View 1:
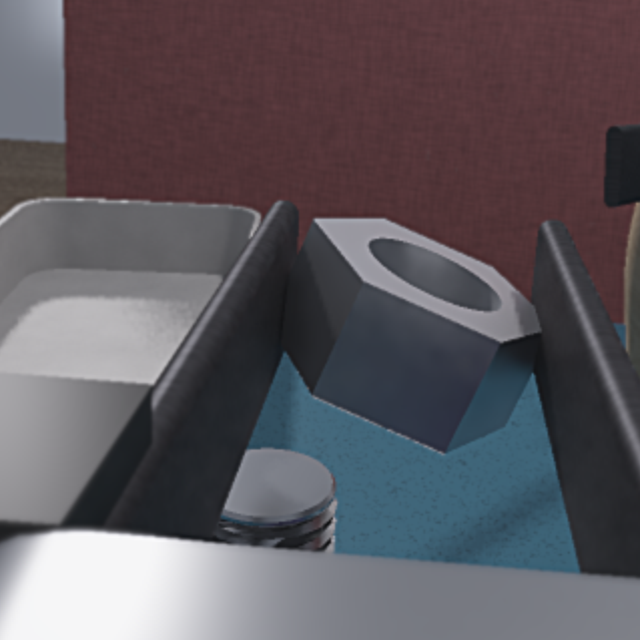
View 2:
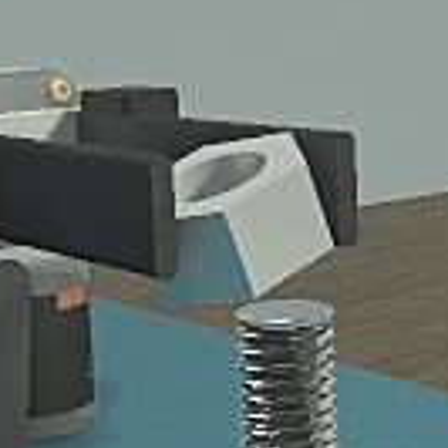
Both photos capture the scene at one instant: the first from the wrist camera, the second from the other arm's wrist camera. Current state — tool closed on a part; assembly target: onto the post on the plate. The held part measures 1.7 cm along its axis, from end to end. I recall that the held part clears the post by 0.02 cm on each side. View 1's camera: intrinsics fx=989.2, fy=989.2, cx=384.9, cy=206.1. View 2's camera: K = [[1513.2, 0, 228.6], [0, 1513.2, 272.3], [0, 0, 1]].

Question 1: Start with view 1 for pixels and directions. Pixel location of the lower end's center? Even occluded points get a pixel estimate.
x=386, y=376
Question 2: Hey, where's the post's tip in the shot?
x=267, y=480
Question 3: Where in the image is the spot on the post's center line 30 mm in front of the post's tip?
x=274, y=274
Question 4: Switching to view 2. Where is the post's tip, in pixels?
x=284, y=309
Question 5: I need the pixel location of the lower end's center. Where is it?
x=243, y=260
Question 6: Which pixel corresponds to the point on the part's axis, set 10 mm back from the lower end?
x=225, y=211
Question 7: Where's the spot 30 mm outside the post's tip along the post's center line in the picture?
x=278, y=155
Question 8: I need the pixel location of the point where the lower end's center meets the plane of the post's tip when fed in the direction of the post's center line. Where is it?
x=246, y=329
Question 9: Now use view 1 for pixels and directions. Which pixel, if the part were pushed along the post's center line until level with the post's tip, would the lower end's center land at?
x=380, y=459
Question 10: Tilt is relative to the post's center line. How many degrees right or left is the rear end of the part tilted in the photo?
20° right.
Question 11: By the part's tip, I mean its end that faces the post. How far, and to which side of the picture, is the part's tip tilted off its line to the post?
20° to the left
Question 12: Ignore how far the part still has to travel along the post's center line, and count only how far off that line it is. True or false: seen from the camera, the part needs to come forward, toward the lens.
True
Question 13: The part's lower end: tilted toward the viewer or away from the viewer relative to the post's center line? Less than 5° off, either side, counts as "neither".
neither
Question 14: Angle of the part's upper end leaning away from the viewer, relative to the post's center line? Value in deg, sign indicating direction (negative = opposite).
-1
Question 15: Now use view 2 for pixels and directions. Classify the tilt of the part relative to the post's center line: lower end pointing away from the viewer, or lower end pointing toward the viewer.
away
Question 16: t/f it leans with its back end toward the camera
true
